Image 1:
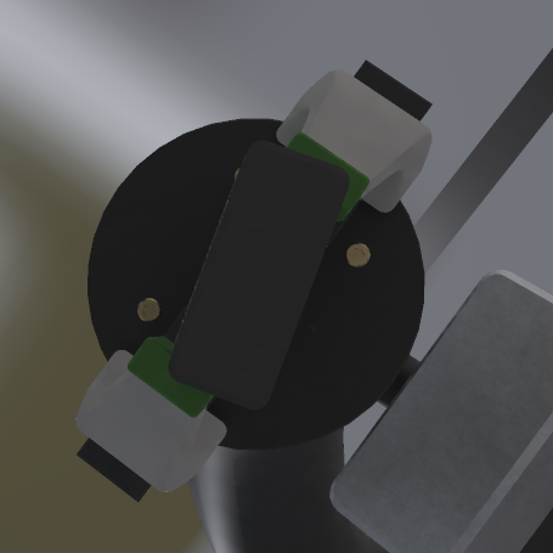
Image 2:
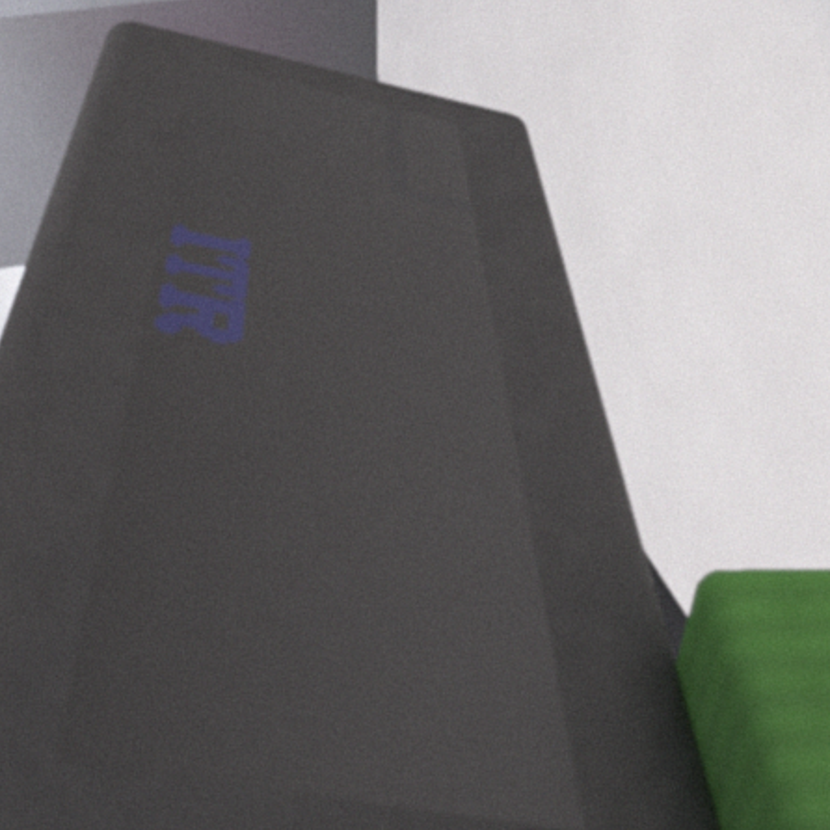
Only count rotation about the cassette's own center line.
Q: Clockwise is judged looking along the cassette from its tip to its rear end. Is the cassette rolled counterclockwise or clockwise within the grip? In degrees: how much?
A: Counterclockwise, 16 degrees
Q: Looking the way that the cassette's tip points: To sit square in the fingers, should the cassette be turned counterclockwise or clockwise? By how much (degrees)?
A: Counterclockwise, 16 degrees
